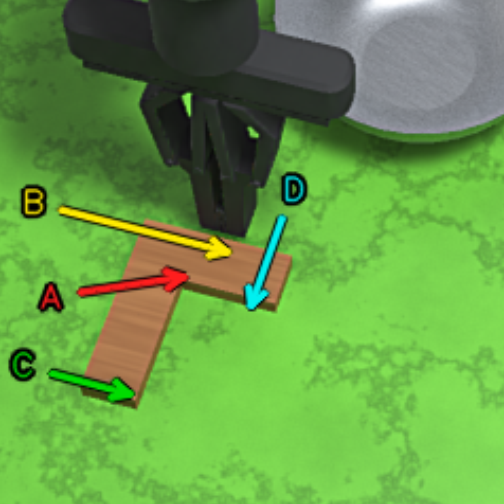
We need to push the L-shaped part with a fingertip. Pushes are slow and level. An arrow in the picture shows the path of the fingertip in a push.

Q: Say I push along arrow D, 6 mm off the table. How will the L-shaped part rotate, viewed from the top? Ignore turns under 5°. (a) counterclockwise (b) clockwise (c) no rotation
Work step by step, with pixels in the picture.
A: The push goes from (282, 218) to (251, 305).
In the picture, it goes mostly down.
The center of mass is at (173, 298).
The push's line passes right of the center of mass.
Pushing down, right of the center of mass, turns it clockwise.
Answer: b
